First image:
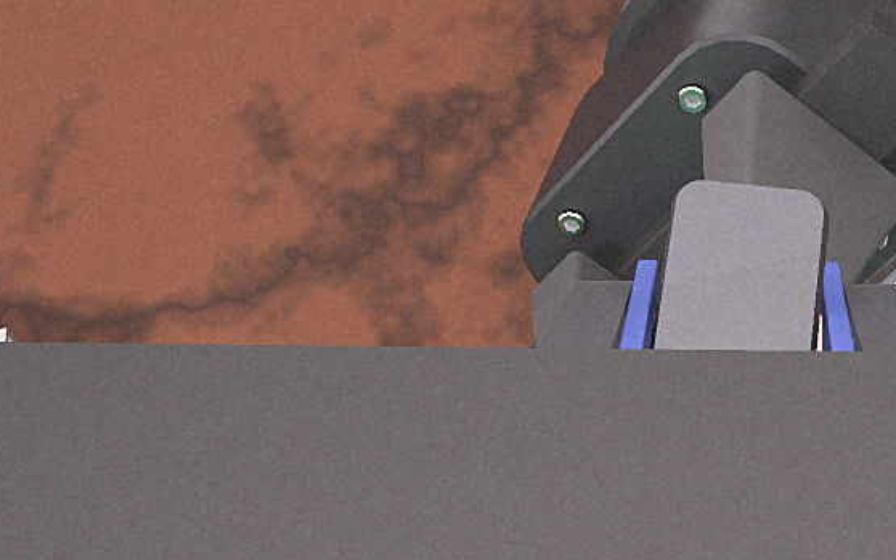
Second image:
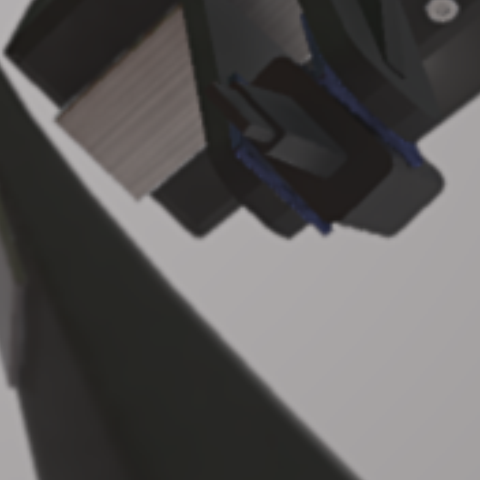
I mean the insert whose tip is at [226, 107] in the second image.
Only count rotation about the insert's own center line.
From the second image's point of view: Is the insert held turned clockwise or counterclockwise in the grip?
Counterclockwise
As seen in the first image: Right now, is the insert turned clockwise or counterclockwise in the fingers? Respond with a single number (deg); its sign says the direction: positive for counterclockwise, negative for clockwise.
-6
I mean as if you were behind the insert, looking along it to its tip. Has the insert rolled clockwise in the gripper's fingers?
Yes
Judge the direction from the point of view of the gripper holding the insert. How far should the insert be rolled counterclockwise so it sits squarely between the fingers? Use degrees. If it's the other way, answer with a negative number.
6
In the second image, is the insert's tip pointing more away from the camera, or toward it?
Toward
